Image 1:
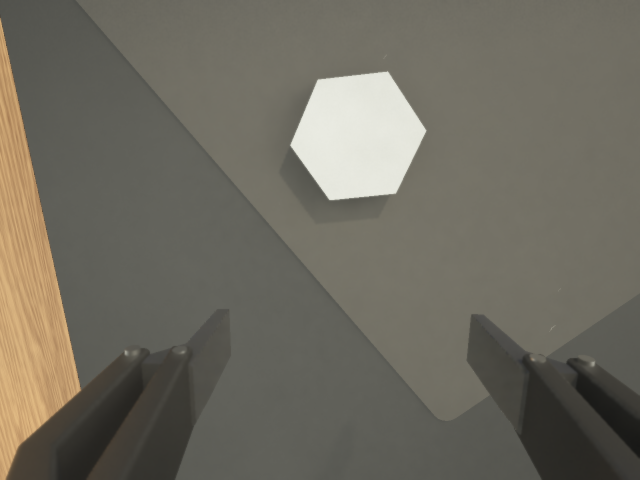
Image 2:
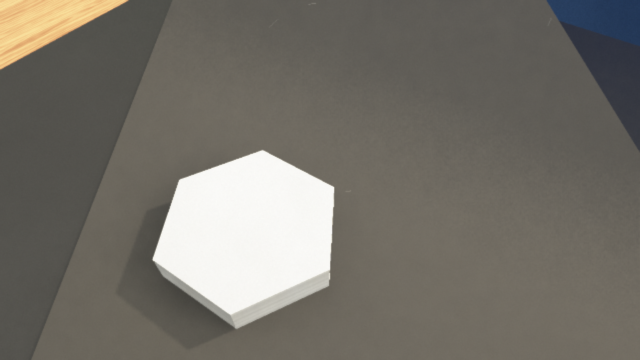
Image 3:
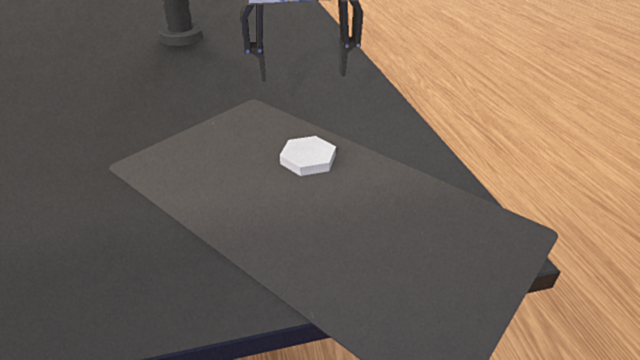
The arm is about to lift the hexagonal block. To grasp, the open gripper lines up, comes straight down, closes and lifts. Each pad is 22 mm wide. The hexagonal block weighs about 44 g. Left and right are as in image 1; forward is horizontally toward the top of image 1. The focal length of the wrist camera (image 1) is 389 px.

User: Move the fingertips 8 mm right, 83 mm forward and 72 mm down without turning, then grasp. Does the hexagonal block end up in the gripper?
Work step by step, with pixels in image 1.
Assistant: Open fingertips: [268, 141] and [449, 143]
Their height above the table: 8 mm
Way in: clear.
The fingers overlap it by 5 mm from their tips.
Width at the pads: 74 mm
Once gripped, the pads press on it head-on.
Weight: about 44 g
Center of mass: [356, 138], 2 mm horizontally from the middle of where it's gripped
The pads can hold that.
Answer: Yes

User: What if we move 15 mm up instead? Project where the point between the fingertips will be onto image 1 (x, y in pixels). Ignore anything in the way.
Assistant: [350, 352]

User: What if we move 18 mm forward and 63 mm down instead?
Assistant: [343, 259]

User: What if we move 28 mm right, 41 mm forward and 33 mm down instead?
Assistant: [404, 227]

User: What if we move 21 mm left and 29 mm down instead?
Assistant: [304, 309]

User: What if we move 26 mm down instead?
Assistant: [346, 312]

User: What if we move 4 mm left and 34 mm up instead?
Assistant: [340, 379]

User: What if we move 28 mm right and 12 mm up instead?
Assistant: [420, 349]

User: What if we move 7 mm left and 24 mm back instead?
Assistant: [331, 386]
